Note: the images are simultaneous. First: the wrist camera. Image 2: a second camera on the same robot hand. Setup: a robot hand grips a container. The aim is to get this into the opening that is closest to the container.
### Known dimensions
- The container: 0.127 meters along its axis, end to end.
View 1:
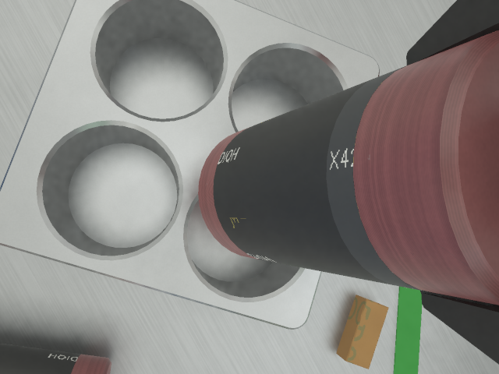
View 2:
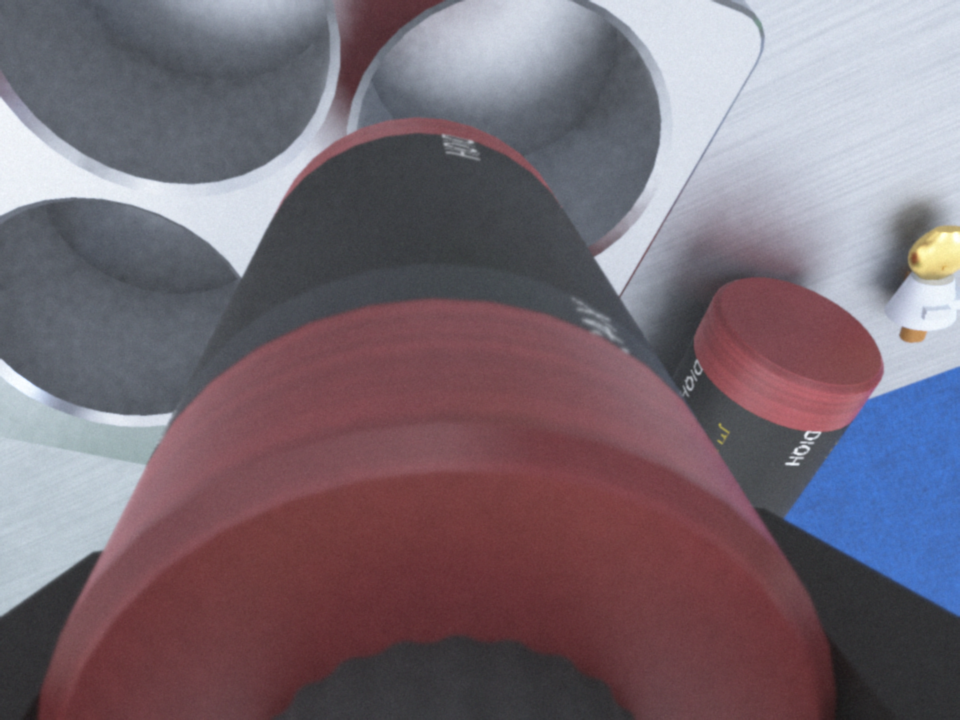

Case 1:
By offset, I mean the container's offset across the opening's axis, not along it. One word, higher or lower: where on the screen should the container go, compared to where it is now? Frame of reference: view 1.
lower
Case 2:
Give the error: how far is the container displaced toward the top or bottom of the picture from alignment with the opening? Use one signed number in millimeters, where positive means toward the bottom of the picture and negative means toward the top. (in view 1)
-19 mm
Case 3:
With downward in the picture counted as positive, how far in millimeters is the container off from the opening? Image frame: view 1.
-19 mm
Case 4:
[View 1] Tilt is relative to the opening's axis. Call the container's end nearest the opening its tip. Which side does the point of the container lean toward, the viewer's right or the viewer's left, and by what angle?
The viewer's left, 17.2°
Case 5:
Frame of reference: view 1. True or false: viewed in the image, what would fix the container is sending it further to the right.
True
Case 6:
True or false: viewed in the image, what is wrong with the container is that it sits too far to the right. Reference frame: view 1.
False
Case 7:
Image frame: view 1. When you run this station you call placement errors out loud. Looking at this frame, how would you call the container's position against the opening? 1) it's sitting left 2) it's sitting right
1
